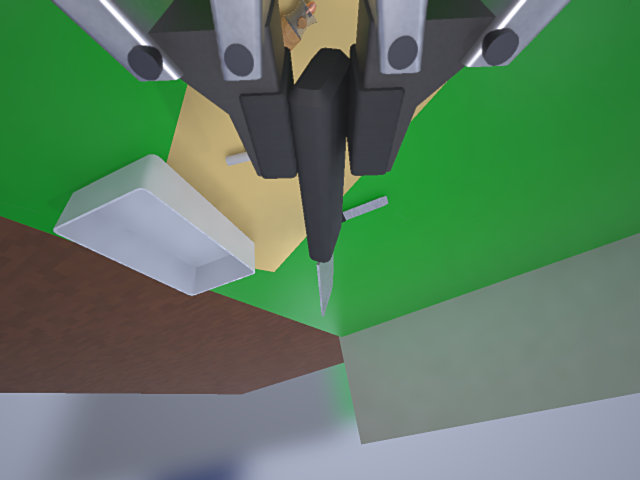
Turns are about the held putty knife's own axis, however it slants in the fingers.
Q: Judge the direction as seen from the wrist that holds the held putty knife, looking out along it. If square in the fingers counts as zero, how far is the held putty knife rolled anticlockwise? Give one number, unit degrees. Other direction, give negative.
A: -17.9
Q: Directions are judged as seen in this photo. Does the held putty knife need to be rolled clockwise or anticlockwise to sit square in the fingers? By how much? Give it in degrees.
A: 17.9° anticlockwise
